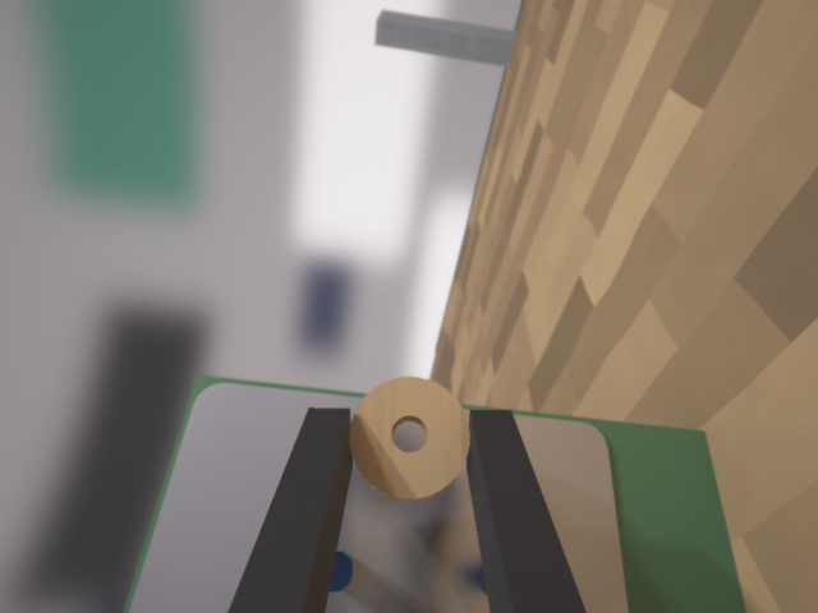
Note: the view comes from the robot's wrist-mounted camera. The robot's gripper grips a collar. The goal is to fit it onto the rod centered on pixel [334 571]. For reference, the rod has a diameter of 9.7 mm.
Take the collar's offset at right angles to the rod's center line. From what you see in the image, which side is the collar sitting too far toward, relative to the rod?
The right
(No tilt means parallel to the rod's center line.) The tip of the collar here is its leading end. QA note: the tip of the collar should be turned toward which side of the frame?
Left
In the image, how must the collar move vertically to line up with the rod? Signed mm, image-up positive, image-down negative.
-35 mm
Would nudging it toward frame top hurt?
Yes
